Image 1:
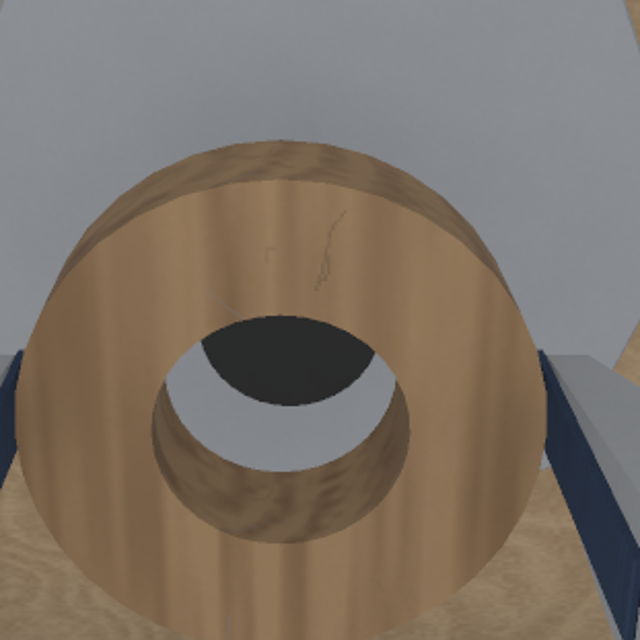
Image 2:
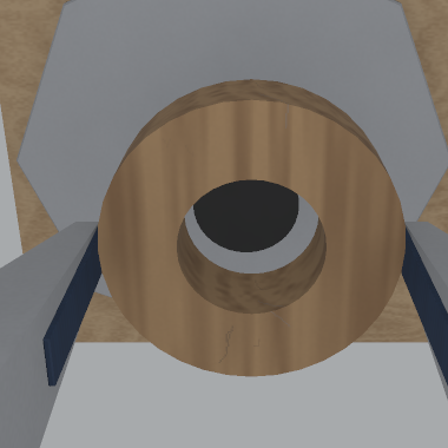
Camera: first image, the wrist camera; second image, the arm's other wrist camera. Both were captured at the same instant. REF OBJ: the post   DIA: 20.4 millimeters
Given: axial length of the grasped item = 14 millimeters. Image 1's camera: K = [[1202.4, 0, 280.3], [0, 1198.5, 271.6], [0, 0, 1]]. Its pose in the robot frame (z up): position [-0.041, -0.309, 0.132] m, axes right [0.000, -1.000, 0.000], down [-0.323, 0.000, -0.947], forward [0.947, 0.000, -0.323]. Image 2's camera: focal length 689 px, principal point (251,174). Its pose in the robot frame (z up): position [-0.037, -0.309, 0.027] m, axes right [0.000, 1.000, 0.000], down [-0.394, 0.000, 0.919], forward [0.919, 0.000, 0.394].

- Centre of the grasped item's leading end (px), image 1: (280,370)
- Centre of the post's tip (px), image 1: (290,322)
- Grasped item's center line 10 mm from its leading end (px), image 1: (280,415)
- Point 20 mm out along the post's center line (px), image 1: (291,398)
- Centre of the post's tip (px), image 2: (246,206)
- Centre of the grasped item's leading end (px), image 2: (251,214)
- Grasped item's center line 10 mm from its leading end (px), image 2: (251,239)
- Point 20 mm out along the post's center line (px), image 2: (245,258)
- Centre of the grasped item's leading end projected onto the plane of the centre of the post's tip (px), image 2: (251,195)
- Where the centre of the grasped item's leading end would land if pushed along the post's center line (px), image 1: (280,341)

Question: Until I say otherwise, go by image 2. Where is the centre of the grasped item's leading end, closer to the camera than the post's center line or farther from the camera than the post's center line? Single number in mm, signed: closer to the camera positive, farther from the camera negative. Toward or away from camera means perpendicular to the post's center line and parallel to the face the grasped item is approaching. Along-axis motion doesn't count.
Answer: 2.3

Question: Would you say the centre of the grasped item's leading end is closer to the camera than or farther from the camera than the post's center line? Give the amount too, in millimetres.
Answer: Closer, 2.3 mm

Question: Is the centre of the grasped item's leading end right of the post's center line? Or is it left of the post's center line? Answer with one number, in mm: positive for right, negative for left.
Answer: 1.0

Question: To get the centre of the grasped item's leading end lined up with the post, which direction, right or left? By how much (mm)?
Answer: Left, 1.0 mm

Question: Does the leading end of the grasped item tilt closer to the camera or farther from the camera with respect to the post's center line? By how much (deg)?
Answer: Farther, 2°
